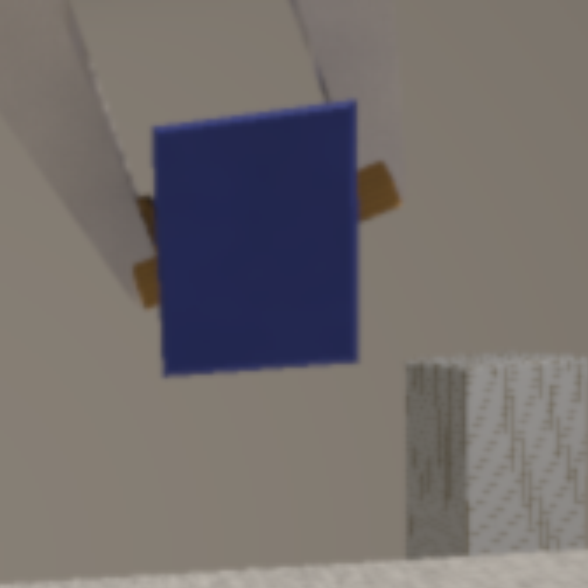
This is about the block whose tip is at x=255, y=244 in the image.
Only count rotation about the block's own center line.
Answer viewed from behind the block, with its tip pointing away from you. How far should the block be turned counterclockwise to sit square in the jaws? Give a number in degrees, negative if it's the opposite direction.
-17.4

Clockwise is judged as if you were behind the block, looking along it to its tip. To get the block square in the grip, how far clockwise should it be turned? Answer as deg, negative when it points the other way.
17.4

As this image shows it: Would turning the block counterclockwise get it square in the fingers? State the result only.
yes

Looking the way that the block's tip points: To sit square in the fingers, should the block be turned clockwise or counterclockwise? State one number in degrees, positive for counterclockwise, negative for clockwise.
-17.4

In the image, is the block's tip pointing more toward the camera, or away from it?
toward
